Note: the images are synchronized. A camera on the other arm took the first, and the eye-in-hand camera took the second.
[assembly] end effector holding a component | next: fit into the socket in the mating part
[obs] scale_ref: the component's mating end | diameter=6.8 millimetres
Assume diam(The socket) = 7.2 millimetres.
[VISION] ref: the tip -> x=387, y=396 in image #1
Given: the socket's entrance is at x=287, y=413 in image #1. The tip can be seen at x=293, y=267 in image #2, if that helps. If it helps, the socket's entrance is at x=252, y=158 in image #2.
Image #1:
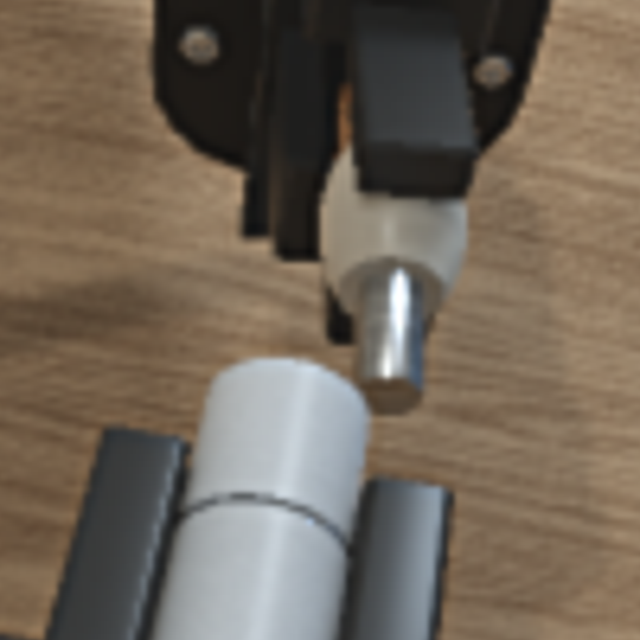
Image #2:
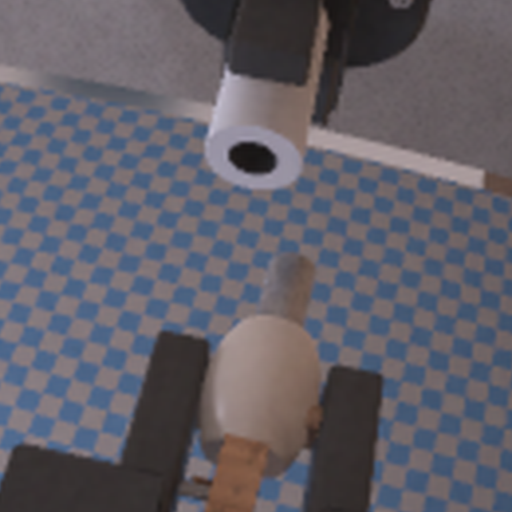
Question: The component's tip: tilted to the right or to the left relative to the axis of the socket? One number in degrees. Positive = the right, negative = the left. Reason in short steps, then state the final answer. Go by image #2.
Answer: Tip at x=293, y=267
30 mm back along its center line: x=244, y=455
If it were straight, that would be at x=254, y=465
The difference has a component of 12.4 px to the left
At about 8.04 px/mm, that's 12.4 / 8.04 = 1.5 mm
Its rear end leans asin(1.5 / 30) = 3° that way, so its tip points to the right
Answer: 3
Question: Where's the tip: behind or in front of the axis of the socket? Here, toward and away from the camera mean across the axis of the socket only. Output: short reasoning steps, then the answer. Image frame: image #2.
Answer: Image #2: tip at x=293, y=267, socket at x=252, y=158
Image #1: tip at x=387, y=396, socket at x=287, y=413
Let g be the gap along the axis, d the offset away from image #2's camera, and s the offset to the right in image #2
s ≈ 8.6 mm
In image #2 it looks 13.5 mm out along the axis: 0.78 g + 0.63 d - 0.03 s = 13.5
In image #1 it looks 8.9 mm across the axis (right is positive): 1.0 d + 0.03 s = 8.9
Solving: g = 10.7 mm, d = 8.6 mm
Answer: behind
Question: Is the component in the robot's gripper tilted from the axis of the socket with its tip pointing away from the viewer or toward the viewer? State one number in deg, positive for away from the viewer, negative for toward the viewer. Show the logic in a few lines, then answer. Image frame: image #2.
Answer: If it were straight, the component would be seen about 57° from end-on
It's seen about 52° from end-on
Its rear end leans 57 - 52 = 5° toward the viewer, so its tip points away from the viewer
Answer: 5
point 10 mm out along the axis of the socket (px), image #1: x=304, y=325
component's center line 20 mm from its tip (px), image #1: x=393, y=236
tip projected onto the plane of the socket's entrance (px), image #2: x=304, y=207
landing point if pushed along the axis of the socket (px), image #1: x=375, y=489
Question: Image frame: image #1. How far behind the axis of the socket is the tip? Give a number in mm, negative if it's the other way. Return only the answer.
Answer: 8.7
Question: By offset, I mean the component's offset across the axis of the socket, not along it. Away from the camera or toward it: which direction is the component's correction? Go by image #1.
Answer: Toward the camera.
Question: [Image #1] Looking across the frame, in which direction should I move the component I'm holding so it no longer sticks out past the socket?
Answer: To the left.
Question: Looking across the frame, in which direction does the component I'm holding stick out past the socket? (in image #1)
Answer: To the right.
